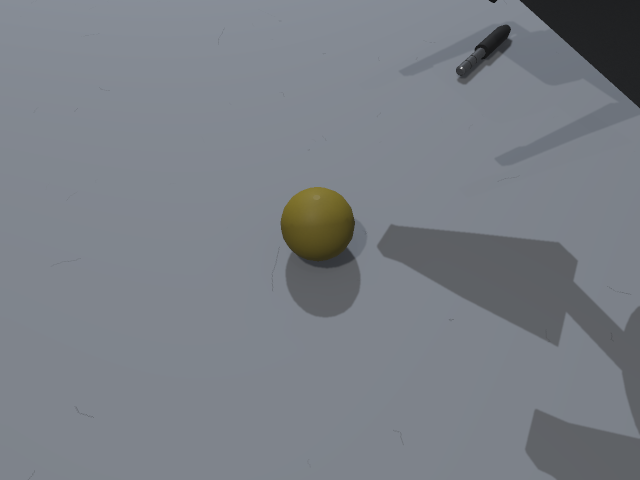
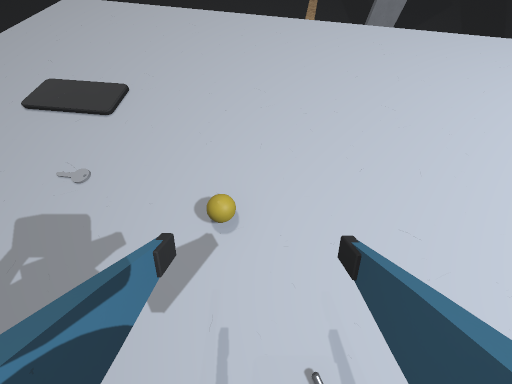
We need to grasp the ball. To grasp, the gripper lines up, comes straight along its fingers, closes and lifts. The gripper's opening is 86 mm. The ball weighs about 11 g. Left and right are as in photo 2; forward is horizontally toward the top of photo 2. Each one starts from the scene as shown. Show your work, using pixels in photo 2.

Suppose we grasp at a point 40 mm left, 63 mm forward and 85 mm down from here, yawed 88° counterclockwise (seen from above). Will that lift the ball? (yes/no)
Open fingertips: (213, 243) and (224, 170)
Their height above the table: 23 mm
Way in: clear.
The fingers overlap it by 12 mm from their tips.
Width at the pads: 30 mm
Once gripped, the pads press on it about 20° from head-on.
Weight: about 11 g
Center of mass: (221, 208)
The pads can hold that.
Answer: yes

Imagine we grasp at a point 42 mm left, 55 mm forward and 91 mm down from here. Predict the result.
Open fingertips: (179, 211) and (257, 212)
Their height above the table: 17 mm
Way in: clear.
The fingers overlap it by 12 mm from their tips.
Width at the pads: 30 mm
Once gripped, the pads press on it about 15° from head-on.
Weight: about 11 g
Center of mass: (221, 208)
The pads can hold that.
Answer: It's held firmly, and lifts cleanly.

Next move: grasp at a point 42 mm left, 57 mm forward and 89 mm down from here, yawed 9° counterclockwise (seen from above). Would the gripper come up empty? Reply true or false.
Open fingertips: (178, 215) and (256, 205)
Their height above the table: 19 mm
Way in: clear.
The fingers overlap it by 13 mm from their tips.
Width at the pads: 30 mm
Once gripped, the pads press on it about 15° from head-on.
Weight: about 11 g
Center of mass: (221, 208)
The pads can hold that.
Answer: false
